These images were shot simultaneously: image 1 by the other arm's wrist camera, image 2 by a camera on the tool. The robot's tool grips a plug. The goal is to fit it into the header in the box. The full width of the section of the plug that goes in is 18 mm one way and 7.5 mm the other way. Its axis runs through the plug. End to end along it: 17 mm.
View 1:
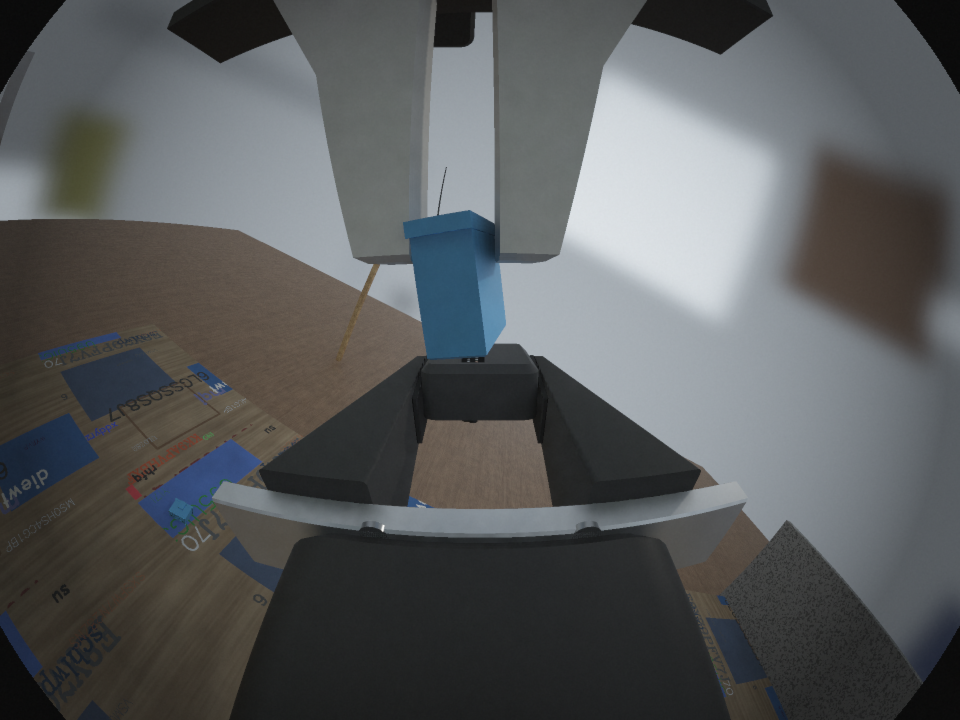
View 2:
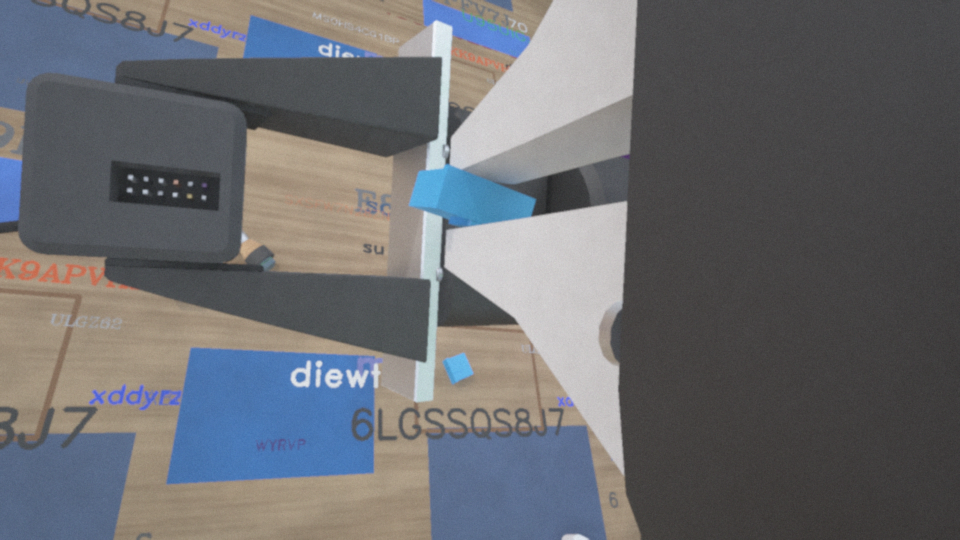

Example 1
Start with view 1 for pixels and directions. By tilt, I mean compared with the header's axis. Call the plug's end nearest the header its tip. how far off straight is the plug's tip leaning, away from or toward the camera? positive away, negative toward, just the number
+3°
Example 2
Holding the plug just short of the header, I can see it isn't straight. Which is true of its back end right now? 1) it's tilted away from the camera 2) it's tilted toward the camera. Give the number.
2
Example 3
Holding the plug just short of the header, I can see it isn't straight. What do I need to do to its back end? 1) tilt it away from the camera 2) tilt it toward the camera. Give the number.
1
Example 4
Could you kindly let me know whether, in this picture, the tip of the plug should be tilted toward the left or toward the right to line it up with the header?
The tip should be tilted toward the left.
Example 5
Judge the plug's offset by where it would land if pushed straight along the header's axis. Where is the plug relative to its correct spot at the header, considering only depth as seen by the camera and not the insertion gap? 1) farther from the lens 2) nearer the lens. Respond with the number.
2
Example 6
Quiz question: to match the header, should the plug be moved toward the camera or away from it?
Away from it
